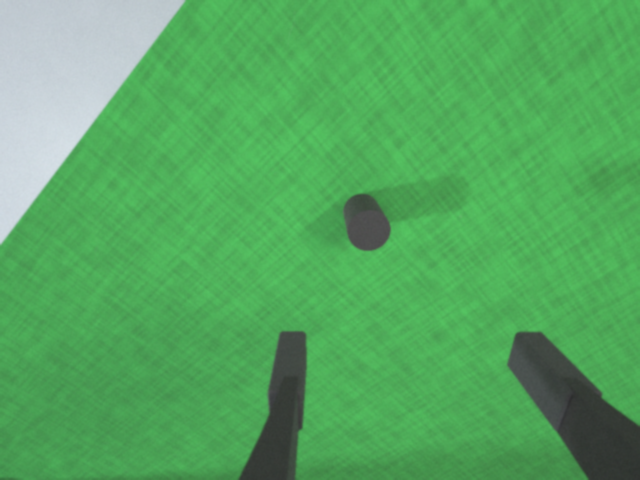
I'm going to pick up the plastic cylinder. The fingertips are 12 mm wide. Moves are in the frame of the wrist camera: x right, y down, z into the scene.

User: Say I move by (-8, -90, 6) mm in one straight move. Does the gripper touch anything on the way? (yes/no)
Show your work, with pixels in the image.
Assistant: Path of the gripper's tip: (408, 348) to (381, 93)
Height above the table: 111 mm to 73 mm
Nothing is in the way.
Answer: no

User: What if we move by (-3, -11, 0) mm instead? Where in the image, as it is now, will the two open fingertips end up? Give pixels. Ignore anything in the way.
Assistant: (298, 314) and (501, 315)

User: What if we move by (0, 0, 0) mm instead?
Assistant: (307, 348) and (510, 348)

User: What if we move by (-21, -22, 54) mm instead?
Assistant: (270, 268) and (404, 268)

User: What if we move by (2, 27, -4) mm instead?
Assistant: (312, 434) and (522, 435)

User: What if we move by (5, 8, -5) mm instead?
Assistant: (320, 376) and (533, 377)

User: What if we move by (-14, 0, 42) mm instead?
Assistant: (281, 317) and (427, 318)

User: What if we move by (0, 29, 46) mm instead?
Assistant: (311, 374) and (453, 375)
